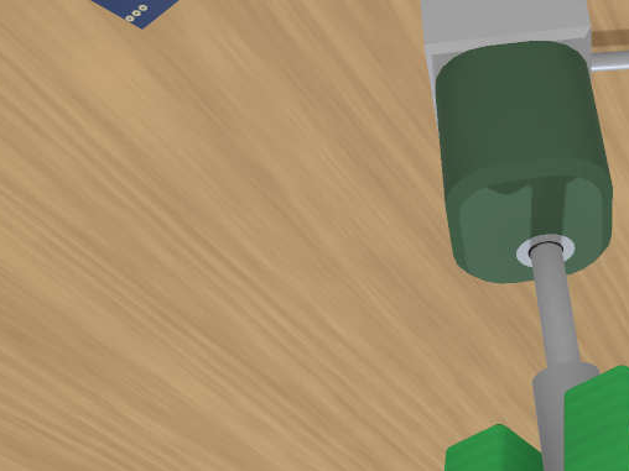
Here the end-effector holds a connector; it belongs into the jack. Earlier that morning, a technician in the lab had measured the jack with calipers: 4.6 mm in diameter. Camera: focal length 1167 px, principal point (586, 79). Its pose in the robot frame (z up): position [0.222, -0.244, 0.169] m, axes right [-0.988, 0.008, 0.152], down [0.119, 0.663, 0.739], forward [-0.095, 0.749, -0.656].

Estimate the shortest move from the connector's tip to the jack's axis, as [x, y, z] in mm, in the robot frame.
[0.0, 0.8, 0.0]
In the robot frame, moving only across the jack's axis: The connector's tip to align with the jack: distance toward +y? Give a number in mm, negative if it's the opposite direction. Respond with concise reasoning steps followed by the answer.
Move to the right ≈ -0.1 mm, along [-1.00, -0.05, 0.00]
Move away from the viewer ≈ 0.8 mm, along [-0.05, 1.00, 0.00]
y: -0.1 × -0.05 + 0.8 × 1.0 = 0.8 mm
Answer: 0.8
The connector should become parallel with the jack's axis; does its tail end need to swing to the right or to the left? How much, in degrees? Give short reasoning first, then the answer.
Tip at (545, 248)
10 mm back along its center line: (556, 318)
If it were straight, that would be at (556, 317)
The difference has a component of 0.3 px to the right
At about 8.32 px/mm, that's 0.3 / 8.32 = 0.0 mm
Its tail end leans asin(0.0 / 10) = 0° that way
Answer: 0°
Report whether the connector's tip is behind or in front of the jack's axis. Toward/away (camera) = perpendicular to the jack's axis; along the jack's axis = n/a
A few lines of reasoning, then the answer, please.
Tip at (545, 248), jack at (545, 251)
Gap along the axis ≈ 0.2 mm
Pushed straight in, it lands at (545, 247)
Its miss has a component of 3.4 px toward the viewer
Scale that way ≈ 4.37 px/mm
Offset = 3.4 / 4.37 = 0.8 mm
Answer: In front
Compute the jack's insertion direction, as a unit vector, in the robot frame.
[0.00, 0.00, -1.00]
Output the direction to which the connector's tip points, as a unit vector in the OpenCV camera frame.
[-0.16, -0.74, 0.65]
